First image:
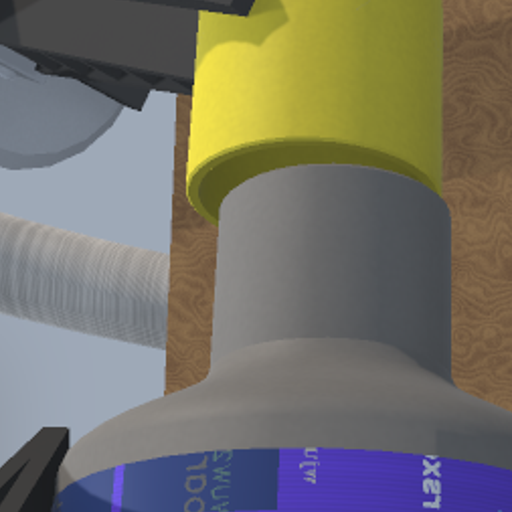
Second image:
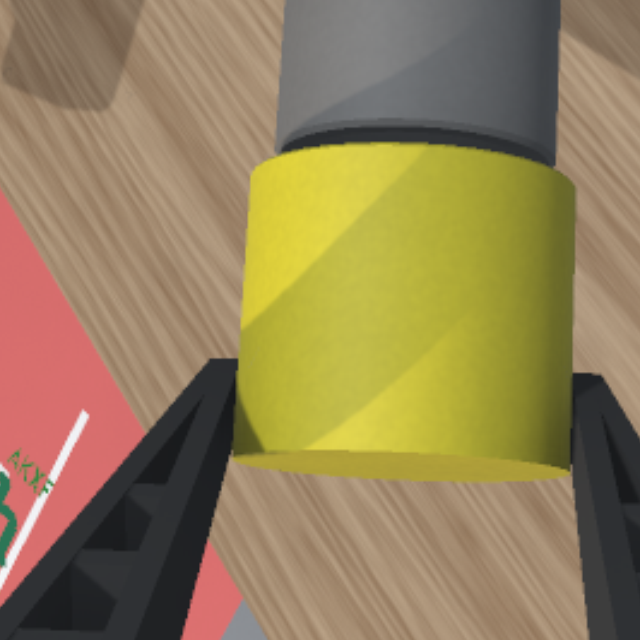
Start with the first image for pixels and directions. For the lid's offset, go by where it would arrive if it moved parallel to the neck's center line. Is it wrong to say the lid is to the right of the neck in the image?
Yes
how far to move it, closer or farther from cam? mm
closer, 2 mm
